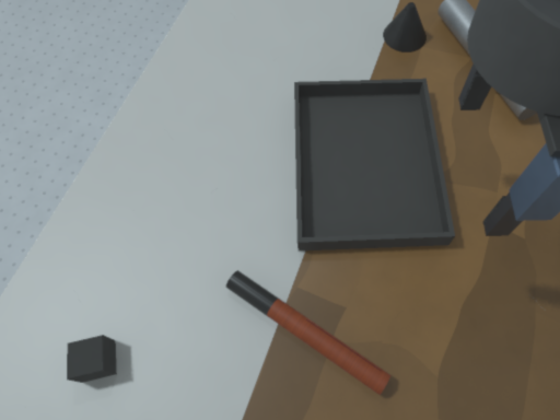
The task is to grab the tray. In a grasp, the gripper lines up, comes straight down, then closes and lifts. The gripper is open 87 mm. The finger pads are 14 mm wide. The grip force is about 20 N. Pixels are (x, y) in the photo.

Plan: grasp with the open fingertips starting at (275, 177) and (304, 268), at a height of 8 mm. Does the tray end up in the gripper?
No
